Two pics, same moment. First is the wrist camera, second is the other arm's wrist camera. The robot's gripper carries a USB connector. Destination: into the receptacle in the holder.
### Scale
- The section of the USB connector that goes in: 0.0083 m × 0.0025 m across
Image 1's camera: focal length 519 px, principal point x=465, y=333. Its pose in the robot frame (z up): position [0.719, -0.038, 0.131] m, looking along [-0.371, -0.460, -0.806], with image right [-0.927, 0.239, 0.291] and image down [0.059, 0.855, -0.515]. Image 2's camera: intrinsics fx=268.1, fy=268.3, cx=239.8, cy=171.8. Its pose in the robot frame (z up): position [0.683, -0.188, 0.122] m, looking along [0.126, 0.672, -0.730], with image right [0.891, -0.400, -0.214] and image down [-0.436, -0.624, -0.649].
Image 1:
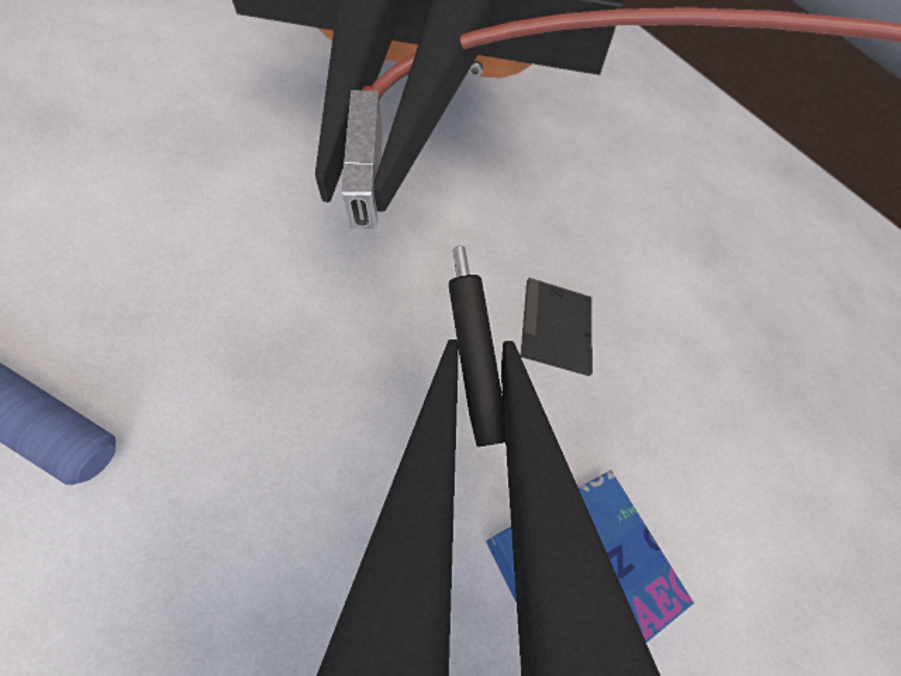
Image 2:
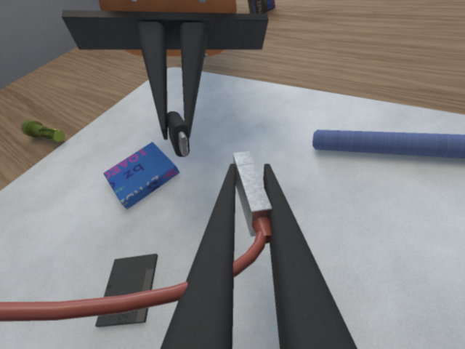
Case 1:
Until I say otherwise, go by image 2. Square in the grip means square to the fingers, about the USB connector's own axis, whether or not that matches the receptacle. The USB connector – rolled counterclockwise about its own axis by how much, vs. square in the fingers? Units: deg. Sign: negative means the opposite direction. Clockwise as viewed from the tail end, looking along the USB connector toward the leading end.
1
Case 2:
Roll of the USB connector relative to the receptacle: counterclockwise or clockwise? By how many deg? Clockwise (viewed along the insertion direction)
5 deg counterclockwise
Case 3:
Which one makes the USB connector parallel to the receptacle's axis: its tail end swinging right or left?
Right
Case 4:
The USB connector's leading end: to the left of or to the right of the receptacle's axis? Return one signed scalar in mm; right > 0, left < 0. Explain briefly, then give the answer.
Leading end at x=184, y=146, receptacle at x=240, y=164
Gap along the axis ≈ 12.1 mm
Pushed straight in, it lands at x=185, y=164
Its miss has a component of 53.8 px left
Scale that way ≈ 2.65 px/mm
Offset = 53.8 / 2.65 = 20.3 mm
Answer: -20.3
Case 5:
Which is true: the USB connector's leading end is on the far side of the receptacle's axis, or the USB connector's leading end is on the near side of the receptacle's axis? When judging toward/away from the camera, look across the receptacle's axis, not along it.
Near side
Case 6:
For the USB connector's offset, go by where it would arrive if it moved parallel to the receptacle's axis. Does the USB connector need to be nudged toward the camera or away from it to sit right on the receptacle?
Away from it
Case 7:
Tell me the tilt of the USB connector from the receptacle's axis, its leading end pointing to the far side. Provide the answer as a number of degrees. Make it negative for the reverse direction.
-13
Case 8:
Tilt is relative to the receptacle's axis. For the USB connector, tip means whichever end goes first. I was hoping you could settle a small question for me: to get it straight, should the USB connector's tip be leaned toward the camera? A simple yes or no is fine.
No
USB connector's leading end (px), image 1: x=459, y=253
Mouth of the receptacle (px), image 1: x=360, y=212
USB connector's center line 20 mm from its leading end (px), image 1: x=475, y=350
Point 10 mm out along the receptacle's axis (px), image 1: x=357, y=252
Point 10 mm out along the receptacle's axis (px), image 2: x=235, y=149
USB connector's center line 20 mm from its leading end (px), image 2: x=177, y=132
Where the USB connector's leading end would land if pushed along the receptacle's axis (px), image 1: x=457, y=204
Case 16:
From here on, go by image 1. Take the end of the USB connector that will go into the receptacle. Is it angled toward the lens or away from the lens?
Toward the lens
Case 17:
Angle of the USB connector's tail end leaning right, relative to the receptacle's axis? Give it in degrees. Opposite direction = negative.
9
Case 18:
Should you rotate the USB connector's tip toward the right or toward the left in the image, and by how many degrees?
Toward the right, 9°
